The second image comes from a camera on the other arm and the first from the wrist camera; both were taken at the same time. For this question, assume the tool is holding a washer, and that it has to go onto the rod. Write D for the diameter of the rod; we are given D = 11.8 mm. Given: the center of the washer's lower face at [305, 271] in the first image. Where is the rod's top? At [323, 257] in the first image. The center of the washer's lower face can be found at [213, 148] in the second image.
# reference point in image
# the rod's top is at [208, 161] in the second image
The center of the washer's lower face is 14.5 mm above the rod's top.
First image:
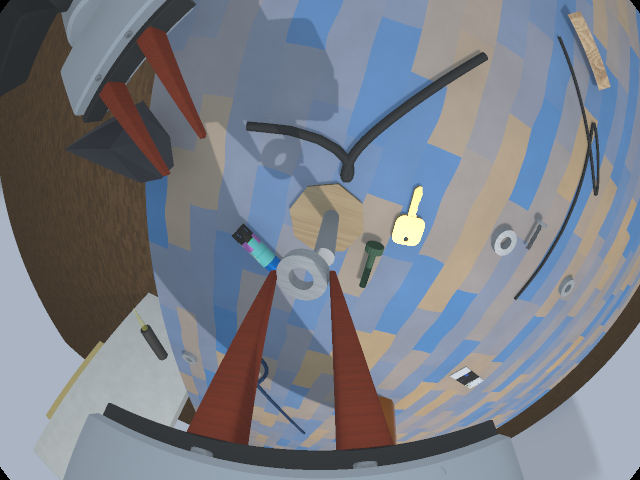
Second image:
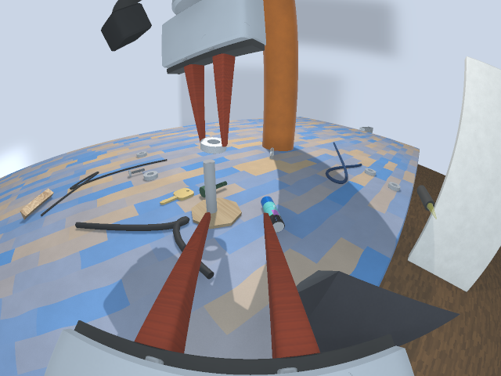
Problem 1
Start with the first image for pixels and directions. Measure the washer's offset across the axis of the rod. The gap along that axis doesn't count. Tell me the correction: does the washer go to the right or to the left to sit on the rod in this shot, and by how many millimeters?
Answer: To the right, 7.2 millimeters
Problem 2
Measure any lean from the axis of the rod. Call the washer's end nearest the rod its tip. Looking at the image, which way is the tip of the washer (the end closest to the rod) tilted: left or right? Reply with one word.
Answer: right
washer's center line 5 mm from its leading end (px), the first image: [302, 276]
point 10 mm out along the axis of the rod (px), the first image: [321, 268]
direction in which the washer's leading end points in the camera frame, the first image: [0.26, -0.41, 0.87]
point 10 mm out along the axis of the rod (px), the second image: [208, 151]
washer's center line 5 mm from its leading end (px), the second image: [213, 143]
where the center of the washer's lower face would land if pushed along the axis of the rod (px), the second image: [213, 163]
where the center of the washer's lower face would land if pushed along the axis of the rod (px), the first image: [309, 255]
